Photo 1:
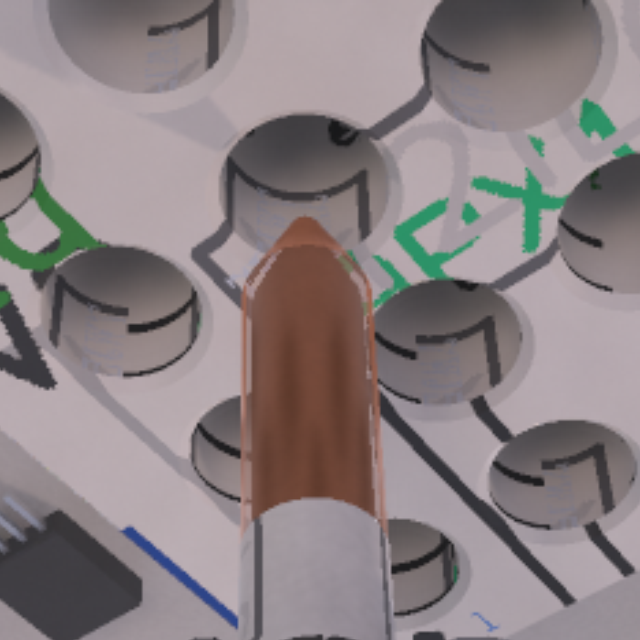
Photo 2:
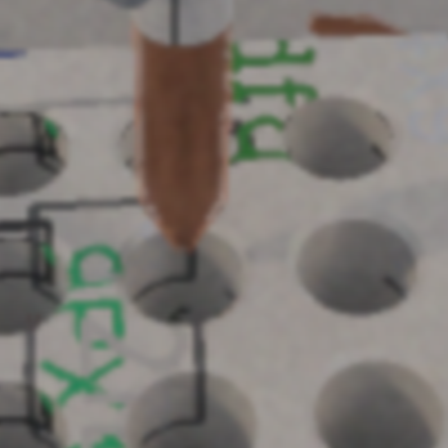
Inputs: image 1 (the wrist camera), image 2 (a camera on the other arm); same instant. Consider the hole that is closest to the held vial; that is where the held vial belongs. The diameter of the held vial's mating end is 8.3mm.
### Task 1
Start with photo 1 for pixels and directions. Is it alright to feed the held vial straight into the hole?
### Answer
Yes. It's lined up and straight, so guide it straight in.
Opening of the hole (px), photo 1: (304, 197)
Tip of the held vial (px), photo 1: (305, 229)
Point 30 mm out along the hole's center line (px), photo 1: (312, 504)
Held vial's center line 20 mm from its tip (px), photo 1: (310, 429)
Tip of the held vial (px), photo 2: (183, 245)
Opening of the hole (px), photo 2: (183, 269)
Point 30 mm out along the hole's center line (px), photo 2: (182, 43)
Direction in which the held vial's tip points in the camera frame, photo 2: [-0.04, 0.78, 0.62]
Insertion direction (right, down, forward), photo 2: [-0.04, 0.78, 0.62]
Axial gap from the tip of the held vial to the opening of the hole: 3.6 mm
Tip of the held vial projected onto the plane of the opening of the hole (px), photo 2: (183, 269)
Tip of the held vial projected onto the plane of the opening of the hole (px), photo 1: (304, 197)
